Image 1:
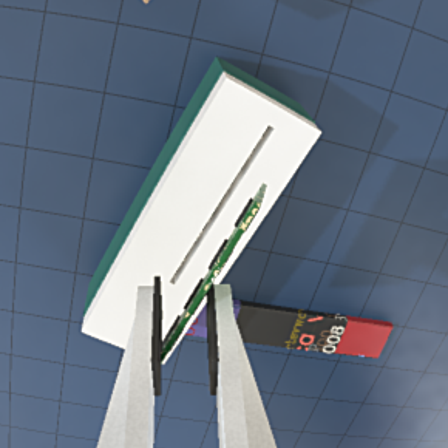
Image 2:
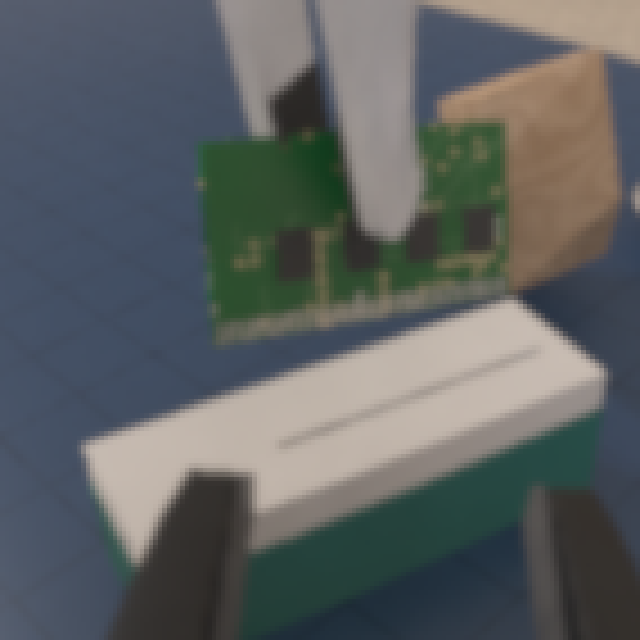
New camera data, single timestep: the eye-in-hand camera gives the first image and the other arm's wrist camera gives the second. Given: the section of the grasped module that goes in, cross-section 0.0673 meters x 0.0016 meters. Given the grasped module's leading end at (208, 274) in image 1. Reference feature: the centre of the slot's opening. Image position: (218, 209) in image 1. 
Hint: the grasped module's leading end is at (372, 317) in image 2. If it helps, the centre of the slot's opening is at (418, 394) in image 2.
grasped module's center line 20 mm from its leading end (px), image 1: (198, 294)
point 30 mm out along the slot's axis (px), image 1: (227, 253)
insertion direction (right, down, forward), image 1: [-0.04, -0.54, 0.84]
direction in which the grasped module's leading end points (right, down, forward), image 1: [0.17, -0.29, 0.94]
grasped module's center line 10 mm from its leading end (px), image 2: (370, 267)
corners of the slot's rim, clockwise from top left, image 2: (278, 442), (537, 346), (543, 351), (283, 448)
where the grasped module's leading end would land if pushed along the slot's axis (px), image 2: (373, 414)
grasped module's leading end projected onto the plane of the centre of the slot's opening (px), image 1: (203, 237)
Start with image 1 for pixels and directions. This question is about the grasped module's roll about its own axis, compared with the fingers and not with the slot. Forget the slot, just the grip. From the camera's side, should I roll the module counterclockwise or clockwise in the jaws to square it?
counterclockwise
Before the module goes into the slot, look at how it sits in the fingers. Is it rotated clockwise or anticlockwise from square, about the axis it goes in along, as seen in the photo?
It's rotated clockwise from square.
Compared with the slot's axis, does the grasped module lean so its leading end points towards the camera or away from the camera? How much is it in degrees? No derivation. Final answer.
18 deg away
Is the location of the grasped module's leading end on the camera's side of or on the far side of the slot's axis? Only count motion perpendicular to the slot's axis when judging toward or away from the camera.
far side
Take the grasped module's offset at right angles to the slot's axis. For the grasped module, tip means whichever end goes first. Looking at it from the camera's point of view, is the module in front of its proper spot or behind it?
behind
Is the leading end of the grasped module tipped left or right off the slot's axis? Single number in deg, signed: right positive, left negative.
9
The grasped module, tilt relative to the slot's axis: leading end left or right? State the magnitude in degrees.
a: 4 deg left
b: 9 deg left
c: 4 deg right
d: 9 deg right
d
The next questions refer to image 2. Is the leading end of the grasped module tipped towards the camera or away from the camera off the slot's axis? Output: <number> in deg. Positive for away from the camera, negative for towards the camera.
-20
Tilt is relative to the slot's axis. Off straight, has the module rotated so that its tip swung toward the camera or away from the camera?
Toward the camera
